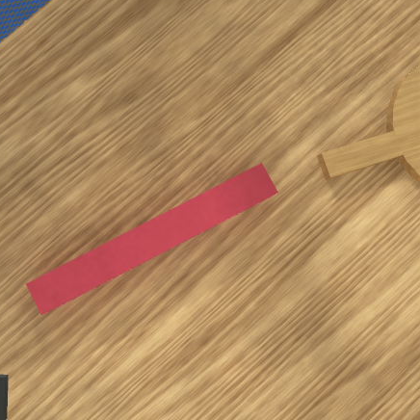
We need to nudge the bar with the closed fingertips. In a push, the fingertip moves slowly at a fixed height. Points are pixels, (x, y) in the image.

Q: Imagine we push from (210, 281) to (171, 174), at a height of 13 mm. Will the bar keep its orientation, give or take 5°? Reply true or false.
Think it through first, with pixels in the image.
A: In the image, it goes mostly up.
The center of mass is at (151, 239).
The push's line passes right of the center of mass.
Pushing up, right of the center of mass, turns it counterclockwise.
Answer: false
